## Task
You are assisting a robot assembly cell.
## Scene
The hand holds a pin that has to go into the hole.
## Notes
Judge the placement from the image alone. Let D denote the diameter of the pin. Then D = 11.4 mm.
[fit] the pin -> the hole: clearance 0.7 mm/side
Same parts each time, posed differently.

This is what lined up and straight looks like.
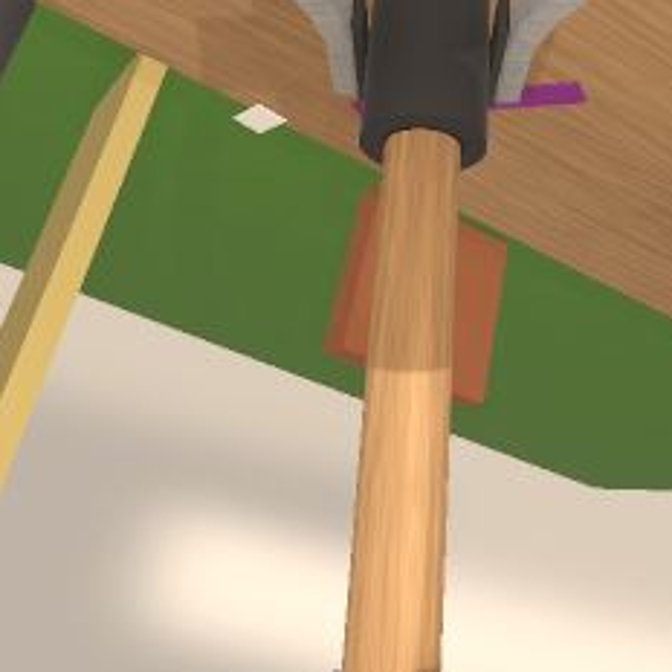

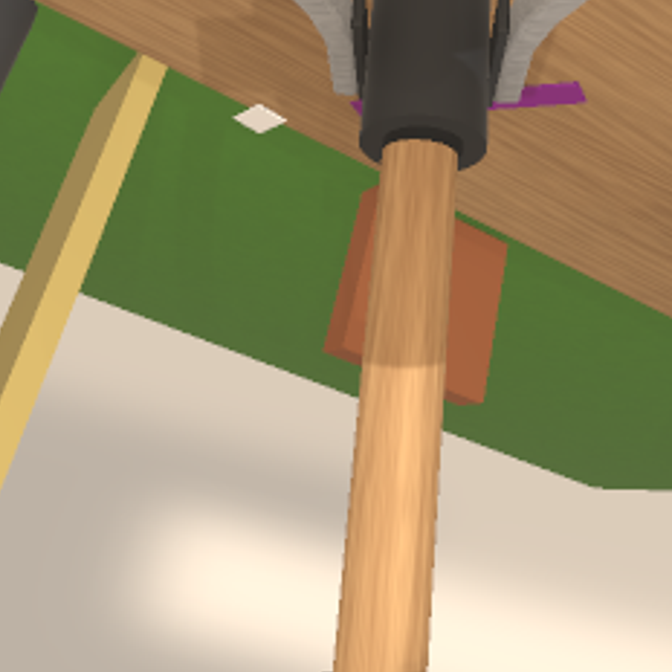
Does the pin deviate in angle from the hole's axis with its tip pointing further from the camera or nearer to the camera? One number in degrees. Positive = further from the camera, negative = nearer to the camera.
-4
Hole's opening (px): [422, 146]
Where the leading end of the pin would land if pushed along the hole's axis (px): [420, 147]

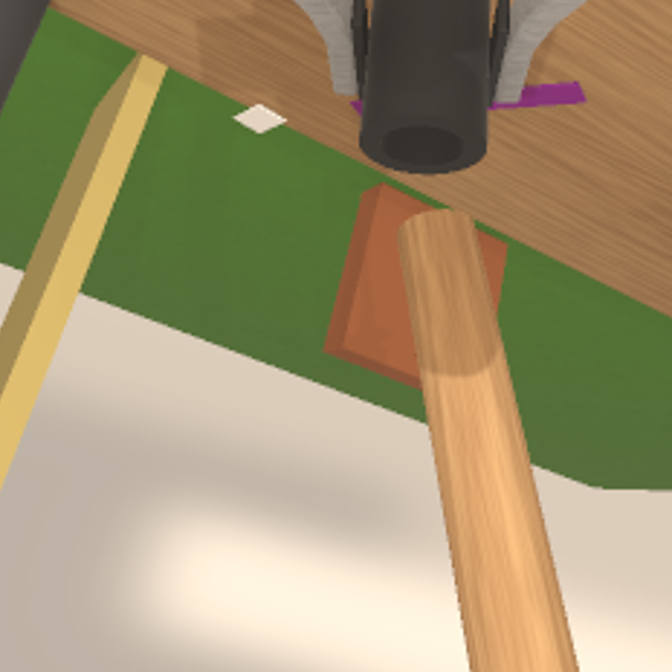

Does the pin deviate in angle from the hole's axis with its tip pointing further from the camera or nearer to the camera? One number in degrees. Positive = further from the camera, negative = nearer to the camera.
9
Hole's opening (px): [422, 146]
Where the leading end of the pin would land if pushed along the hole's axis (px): [439, 151]

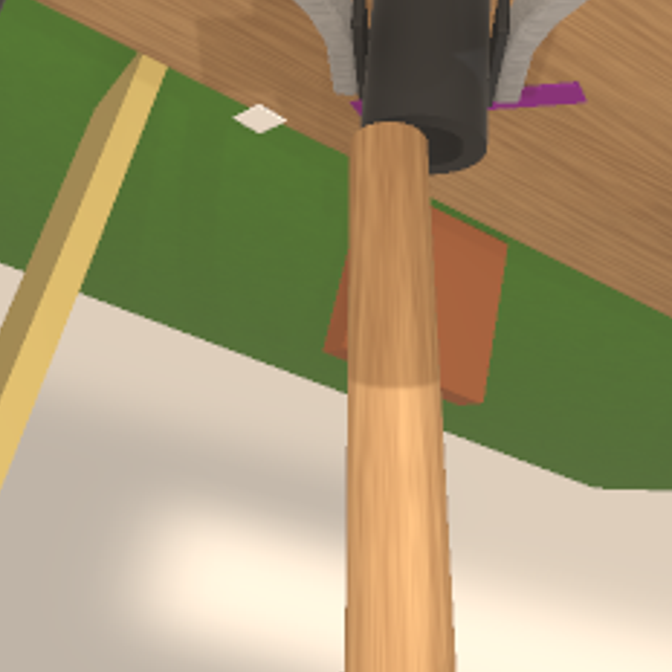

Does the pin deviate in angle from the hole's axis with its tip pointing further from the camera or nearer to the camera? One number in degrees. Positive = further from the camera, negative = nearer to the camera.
8
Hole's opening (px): [422, 146]
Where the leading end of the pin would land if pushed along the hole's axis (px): [389, 133]

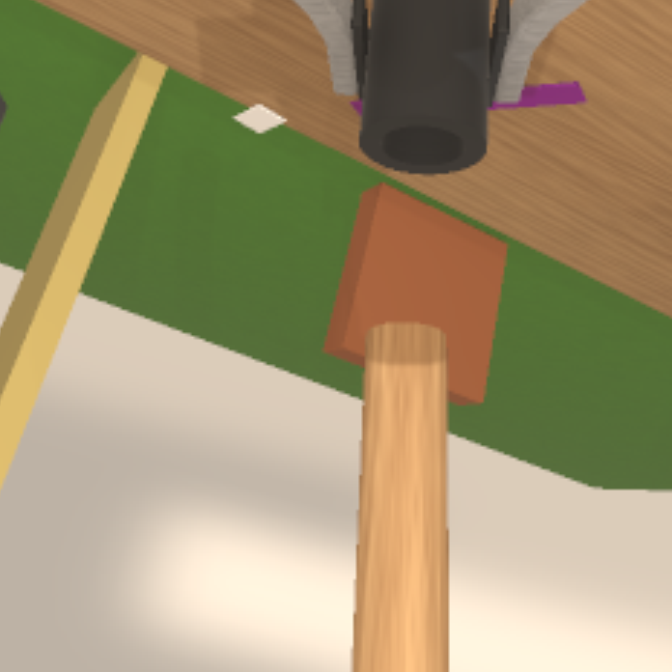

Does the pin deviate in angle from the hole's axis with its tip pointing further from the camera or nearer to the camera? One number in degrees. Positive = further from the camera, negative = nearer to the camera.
4
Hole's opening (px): [422, 146]
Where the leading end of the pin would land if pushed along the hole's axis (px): [417, 160]

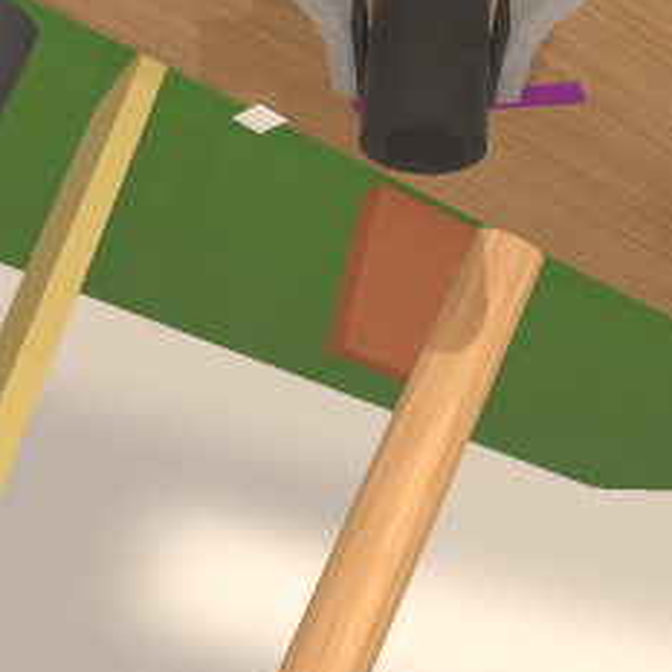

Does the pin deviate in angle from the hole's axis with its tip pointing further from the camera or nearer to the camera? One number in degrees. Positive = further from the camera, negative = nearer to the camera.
-6
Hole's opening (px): [422, 146]
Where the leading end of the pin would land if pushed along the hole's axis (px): [509, 182]

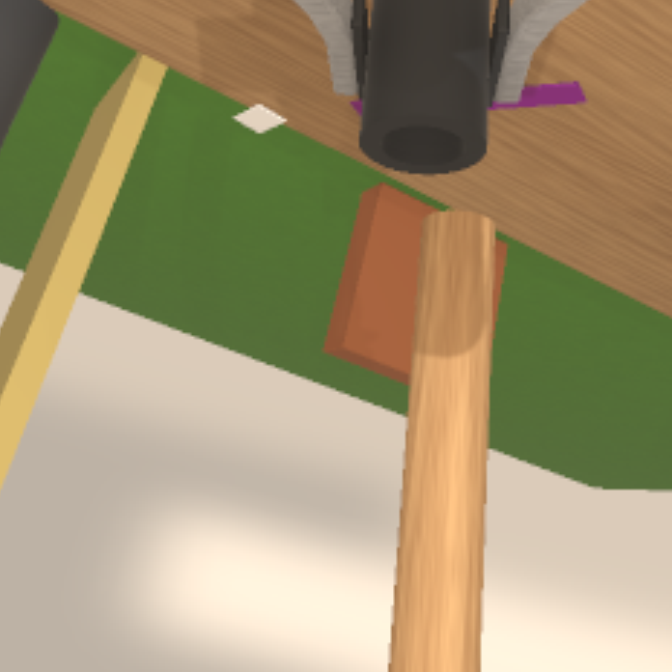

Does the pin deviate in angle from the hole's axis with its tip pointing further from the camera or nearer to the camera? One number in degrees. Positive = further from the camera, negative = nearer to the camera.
0
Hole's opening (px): [422, 146]
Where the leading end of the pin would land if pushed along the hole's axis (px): [460, 178]

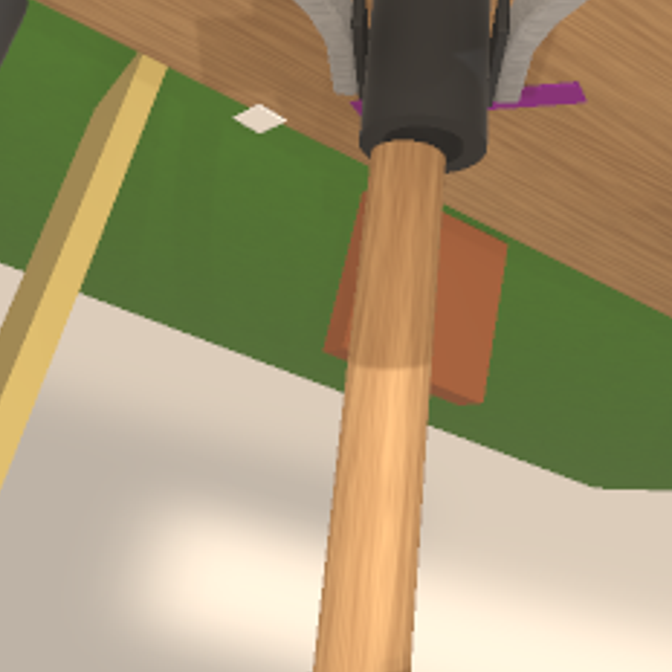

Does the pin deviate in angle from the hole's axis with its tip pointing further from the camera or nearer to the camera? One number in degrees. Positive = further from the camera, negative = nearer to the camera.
1
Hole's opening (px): [422, 146]
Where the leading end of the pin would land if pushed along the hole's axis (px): [408, 152]
